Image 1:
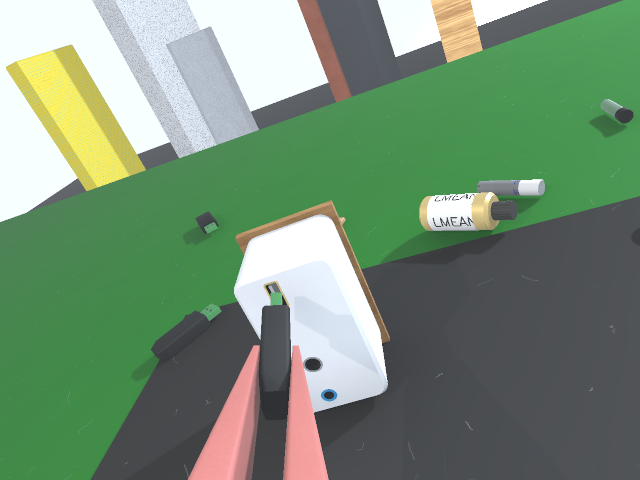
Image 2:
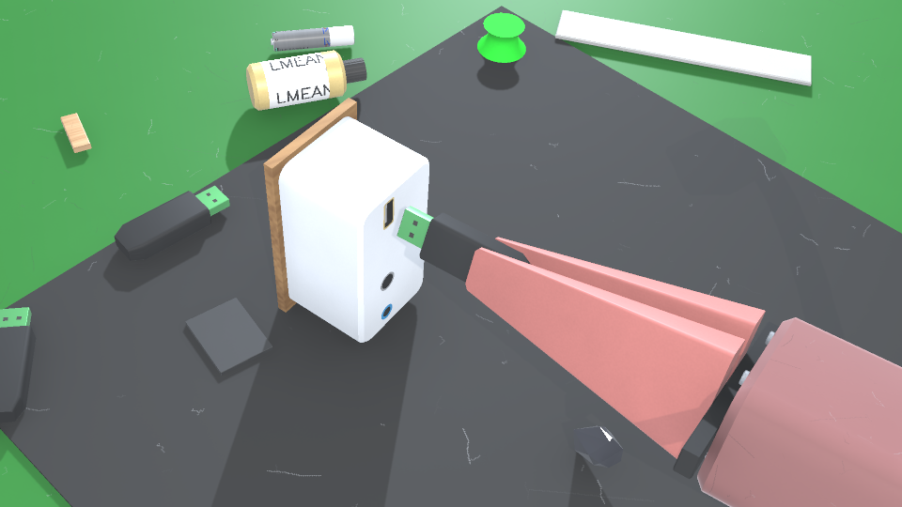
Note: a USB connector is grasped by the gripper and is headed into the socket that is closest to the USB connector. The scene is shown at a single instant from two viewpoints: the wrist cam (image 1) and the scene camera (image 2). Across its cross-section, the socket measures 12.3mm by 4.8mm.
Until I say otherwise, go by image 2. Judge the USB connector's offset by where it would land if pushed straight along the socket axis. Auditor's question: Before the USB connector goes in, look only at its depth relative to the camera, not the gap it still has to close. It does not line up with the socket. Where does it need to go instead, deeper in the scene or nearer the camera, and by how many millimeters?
Nearer the camera, 0.6 mm
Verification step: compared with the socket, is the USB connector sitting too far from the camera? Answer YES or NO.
YES
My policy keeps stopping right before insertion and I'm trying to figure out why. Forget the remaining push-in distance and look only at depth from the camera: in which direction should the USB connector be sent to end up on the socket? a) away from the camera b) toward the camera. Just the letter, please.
b
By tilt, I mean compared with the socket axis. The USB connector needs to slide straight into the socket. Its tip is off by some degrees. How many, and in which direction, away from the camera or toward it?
5 degrees, toward the camera.
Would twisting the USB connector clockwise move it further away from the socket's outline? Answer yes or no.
Yes
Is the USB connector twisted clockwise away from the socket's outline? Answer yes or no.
Yes
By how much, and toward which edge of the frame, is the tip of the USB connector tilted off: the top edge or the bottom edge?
2° toward the bottom edge
